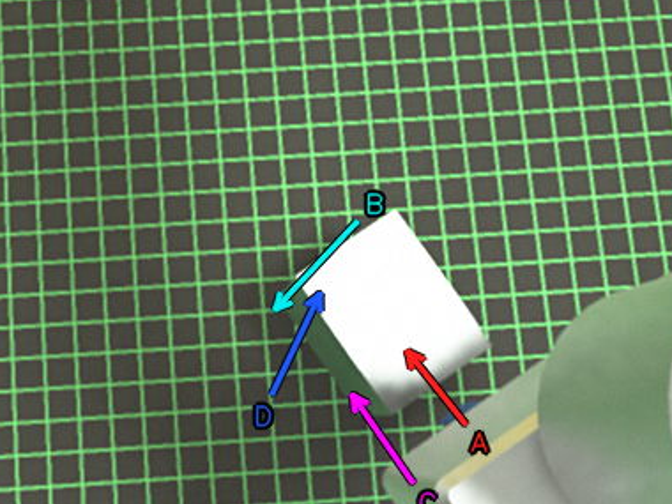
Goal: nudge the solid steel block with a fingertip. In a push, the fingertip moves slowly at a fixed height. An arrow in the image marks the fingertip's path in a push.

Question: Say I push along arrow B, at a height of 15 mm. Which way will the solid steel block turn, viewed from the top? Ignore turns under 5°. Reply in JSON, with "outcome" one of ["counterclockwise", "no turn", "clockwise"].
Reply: {"outcome": "counterclockwise"}
